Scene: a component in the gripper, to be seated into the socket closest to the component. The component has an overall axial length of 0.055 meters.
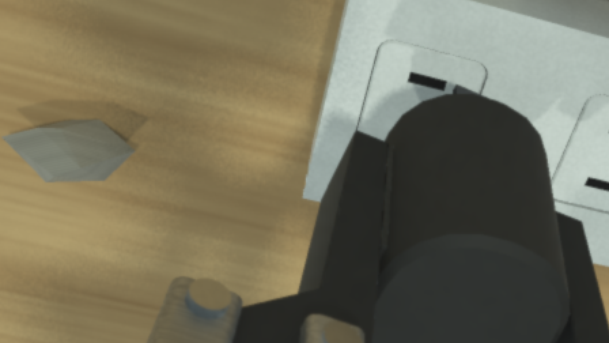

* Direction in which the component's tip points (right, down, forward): [-0.02, -0.65, 0.76]
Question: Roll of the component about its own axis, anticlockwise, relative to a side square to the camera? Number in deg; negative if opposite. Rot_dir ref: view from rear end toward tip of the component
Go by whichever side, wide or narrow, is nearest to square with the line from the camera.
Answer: -28
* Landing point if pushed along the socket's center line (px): (454, 104)
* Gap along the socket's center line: 5.6 mm
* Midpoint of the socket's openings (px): (418, 110)
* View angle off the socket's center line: 31 deg
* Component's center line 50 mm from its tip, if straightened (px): (459, 309)
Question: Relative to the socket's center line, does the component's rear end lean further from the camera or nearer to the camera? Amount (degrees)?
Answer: 0 deg
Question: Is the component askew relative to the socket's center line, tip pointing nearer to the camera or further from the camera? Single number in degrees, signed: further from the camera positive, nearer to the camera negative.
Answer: 0
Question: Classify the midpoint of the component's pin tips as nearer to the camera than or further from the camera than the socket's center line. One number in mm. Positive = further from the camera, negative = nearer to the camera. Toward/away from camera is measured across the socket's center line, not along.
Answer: -1.3
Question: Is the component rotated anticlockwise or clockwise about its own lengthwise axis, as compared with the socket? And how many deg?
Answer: Clockwise, 10 deg
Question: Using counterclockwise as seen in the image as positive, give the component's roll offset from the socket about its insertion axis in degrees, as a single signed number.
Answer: -10
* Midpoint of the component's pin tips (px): (454, 121)
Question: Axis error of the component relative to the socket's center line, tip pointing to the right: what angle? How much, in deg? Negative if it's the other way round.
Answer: 0
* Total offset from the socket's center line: 6.8 mm
